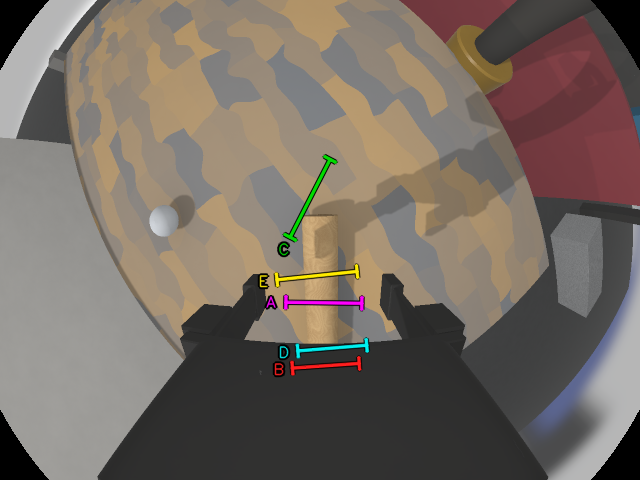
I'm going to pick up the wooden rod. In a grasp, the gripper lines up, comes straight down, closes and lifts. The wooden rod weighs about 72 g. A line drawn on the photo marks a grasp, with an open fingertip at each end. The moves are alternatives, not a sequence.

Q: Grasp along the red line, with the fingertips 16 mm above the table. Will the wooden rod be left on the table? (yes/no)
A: no

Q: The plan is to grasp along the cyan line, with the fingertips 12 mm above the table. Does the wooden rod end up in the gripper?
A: Yes

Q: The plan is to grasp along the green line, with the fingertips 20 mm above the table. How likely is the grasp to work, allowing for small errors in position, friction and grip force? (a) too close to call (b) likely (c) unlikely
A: c
